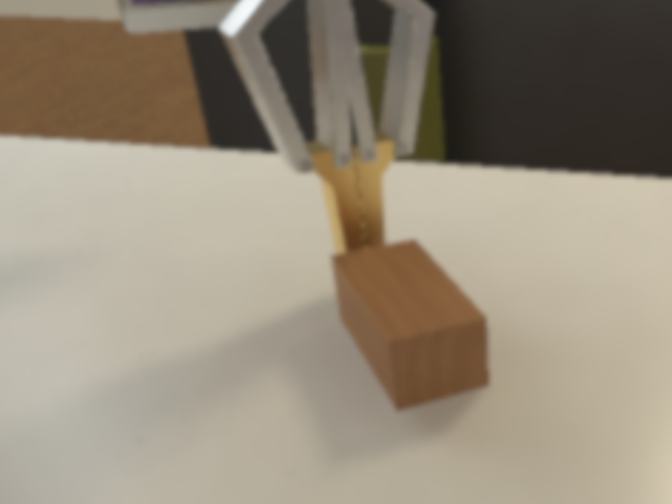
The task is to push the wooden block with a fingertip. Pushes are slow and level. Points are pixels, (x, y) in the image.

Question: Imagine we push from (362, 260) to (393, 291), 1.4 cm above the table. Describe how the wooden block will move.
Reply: It slides along with almost no turn.
